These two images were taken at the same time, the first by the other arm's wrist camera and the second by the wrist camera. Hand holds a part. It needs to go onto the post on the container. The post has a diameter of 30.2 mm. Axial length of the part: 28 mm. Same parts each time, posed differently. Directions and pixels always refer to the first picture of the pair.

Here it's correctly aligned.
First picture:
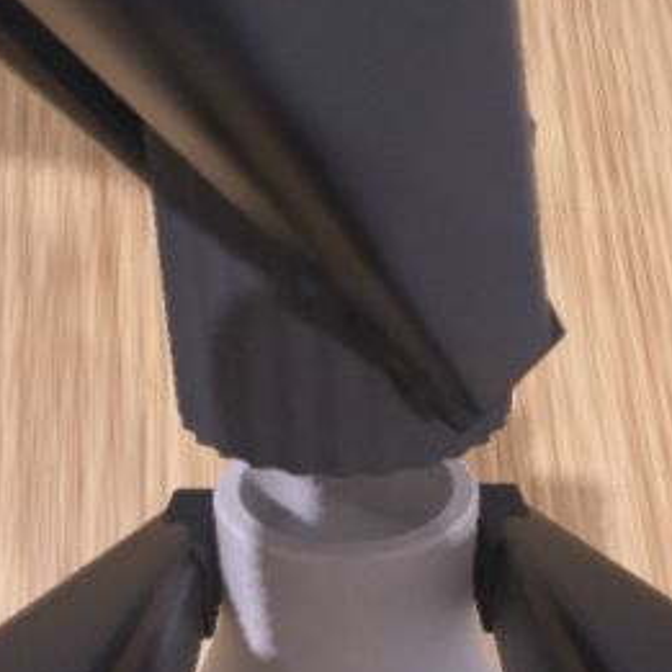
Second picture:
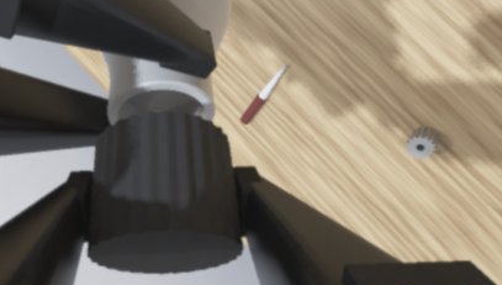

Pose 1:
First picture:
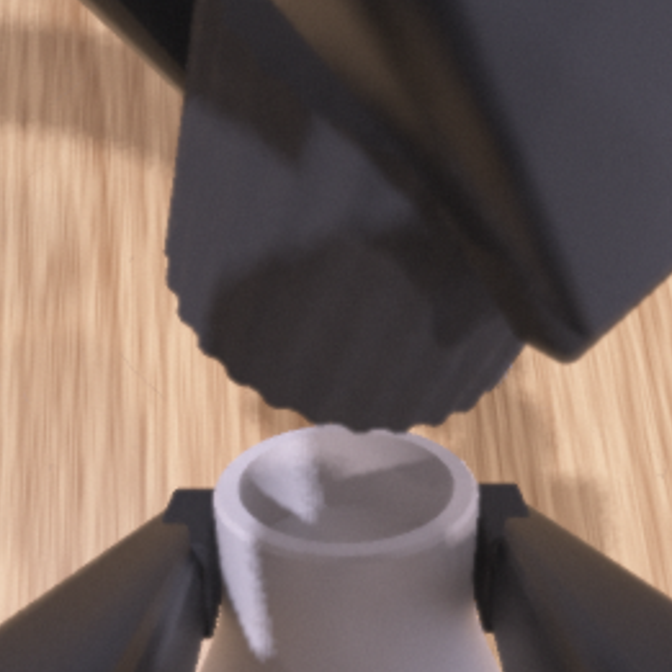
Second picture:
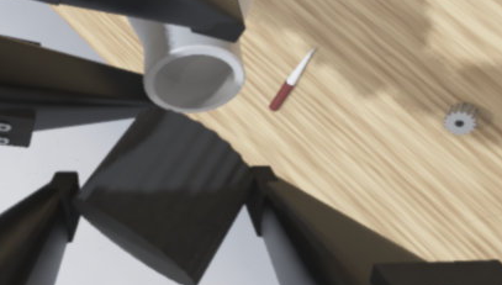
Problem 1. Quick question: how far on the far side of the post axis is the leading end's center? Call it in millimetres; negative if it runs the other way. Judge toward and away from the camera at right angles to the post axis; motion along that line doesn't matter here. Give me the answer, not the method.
-2
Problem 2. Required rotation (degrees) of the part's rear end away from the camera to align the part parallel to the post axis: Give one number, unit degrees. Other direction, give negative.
31
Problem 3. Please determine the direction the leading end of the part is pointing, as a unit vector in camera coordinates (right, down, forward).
[-0.29, 0.51, 0.81]
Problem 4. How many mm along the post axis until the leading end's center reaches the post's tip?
24 mm

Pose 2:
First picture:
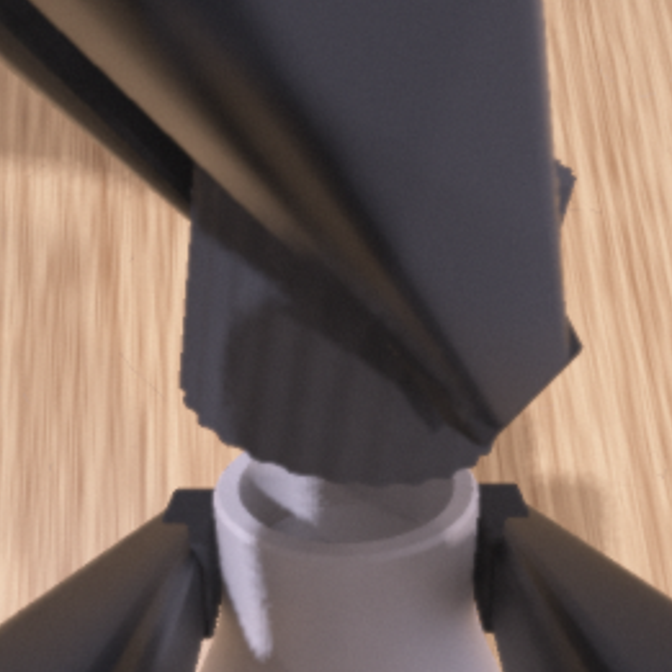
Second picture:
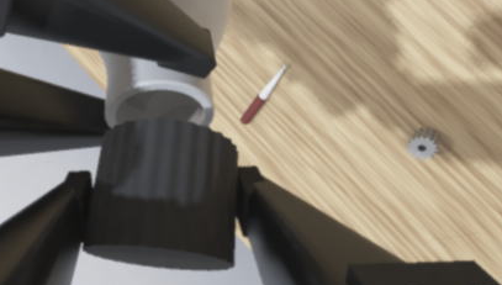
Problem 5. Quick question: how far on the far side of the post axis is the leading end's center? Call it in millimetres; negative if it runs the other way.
3
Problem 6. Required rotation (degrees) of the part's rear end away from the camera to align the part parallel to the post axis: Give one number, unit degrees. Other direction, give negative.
3
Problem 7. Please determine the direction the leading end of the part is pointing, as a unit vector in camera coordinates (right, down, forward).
[-0.18, 0.85, 0.50]
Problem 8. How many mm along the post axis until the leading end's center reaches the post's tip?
10 mm

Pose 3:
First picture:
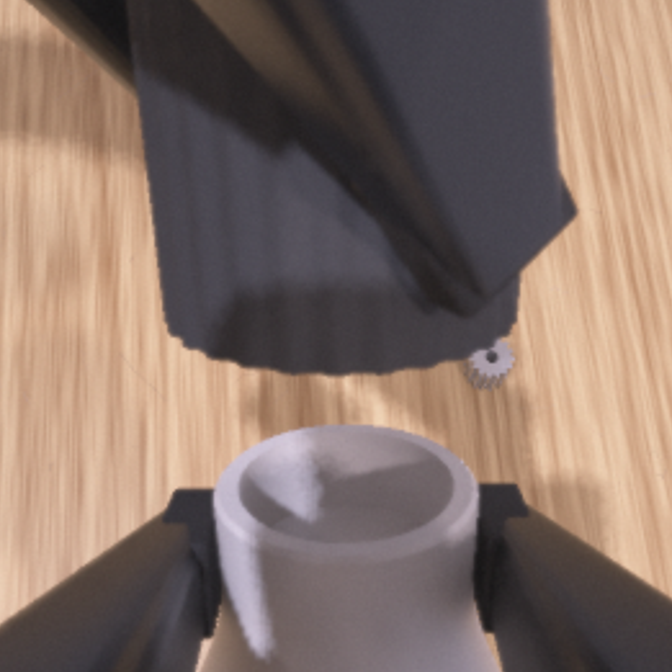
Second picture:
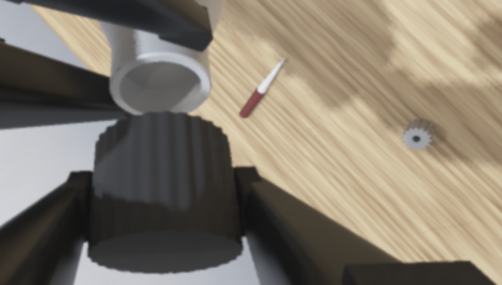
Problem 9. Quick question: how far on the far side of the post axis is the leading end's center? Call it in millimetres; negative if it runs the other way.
0
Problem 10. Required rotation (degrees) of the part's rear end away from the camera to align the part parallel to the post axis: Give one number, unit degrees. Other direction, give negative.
0
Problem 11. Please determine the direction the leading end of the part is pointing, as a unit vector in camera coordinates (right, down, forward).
[0.00, 0.89, 0.46]
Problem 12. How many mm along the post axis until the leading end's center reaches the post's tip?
21 mm

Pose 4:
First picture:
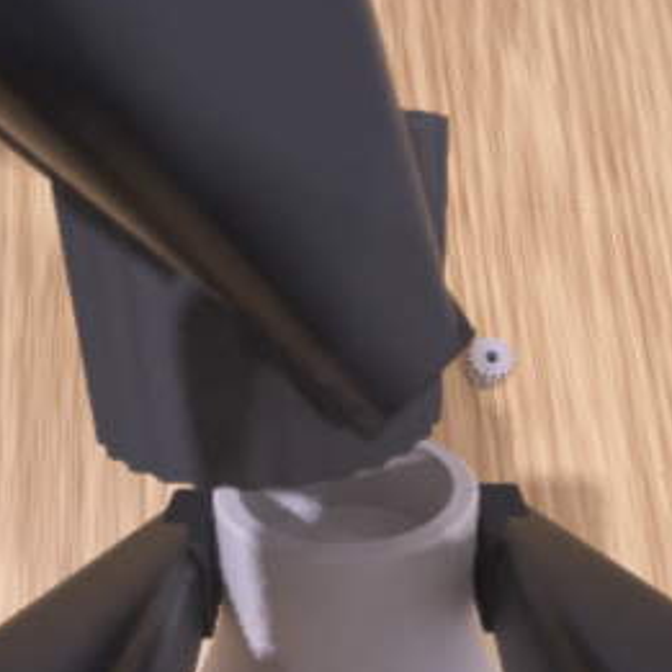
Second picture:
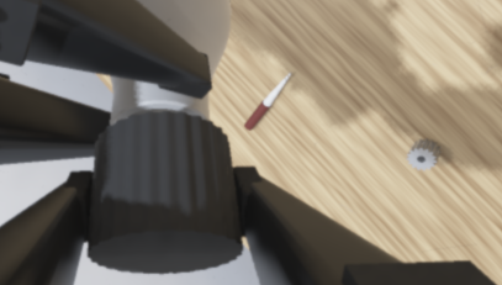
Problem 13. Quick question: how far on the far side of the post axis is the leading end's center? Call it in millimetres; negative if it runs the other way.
-3
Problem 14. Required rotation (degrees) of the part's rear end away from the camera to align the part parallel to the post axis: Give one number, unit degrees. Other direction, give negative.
-2
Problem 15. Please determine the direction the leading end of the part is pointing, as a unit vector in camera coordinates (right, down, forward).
[0.02, 0.90, 0.43]
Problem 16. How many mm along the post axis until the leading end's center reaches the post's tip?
11 mm
